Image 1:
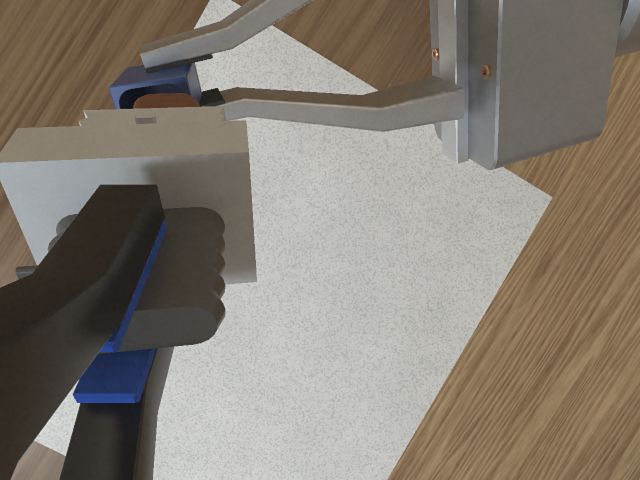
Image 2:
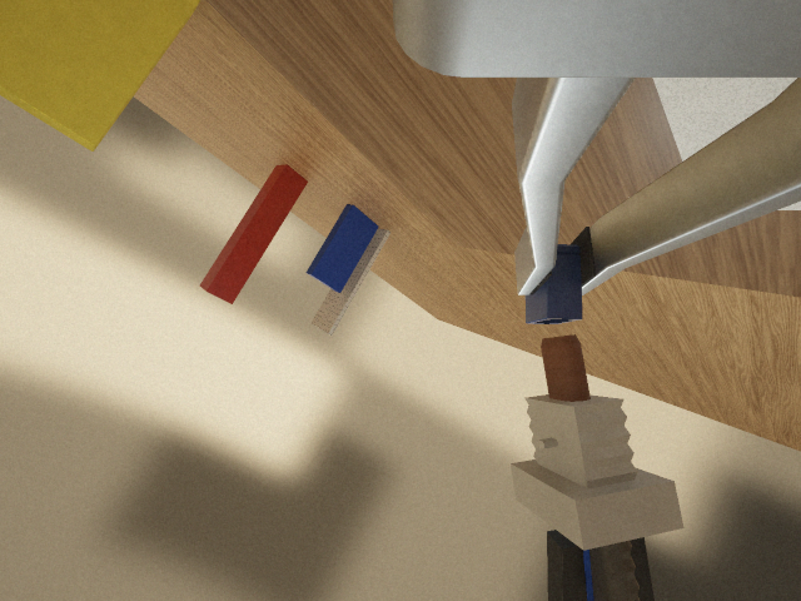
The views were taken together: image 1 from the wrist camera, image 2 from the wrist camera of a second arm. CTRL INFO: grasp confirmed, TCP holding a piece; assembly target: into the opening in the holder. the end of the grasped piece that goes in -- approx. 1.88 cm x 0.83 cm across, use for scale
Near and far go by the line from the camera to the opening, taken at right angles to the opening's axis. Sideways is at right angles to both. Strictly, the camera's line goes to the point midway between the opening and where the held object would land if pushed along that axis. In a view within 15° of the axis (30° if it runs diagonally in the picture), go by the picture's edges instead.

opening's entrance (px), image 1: x=153, y=102
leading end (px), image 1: x=168, y=104
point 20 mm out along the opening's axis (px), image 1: x=142, y=122
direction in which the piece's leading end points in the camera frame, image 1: [-0.15, -0.63, 0.77]
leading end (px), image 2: x=558, y=336
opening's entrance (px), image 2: x=552, y=321
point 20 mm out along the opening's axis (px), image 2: x=553, y=374
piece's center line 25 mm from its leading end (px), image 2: x=570, y=406
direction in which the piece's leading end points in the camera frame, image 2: [-0.12, -0.98, 0.14]
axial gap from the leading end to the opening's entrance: 5.9 mm
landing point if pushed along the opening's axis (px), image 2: x=557, y=320
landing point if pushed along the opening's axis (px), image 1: x=170, y=99

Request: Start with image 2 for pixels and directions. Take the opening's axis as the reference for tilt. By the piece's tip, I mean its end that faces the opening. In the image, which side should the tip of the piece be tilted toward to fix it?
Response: Right

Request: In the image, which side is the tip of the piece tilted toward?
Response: Left

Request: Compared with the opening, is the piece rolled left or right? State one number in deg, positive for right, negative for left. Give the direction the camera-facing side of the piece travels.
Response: 7

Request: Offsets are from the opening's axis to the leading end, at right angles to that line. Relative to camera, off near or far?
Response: Near

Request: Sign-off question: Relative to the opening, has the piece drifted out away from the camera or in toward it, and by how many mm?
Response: In toward the camera, 5.0 mm

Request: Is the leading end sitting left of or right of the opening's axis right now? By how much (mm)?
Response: 1.9 mm right

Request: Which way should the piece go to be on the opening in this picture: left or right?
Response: left

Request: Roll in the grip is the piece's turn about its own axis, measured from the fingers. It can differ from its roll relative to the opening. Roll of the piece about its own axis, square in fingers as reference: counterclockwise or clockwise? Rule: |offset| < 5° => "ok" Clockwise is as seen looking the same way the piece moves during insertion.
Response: ok

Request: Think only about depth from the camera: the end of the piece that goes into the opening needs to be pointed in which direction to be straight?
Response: Away from the camera
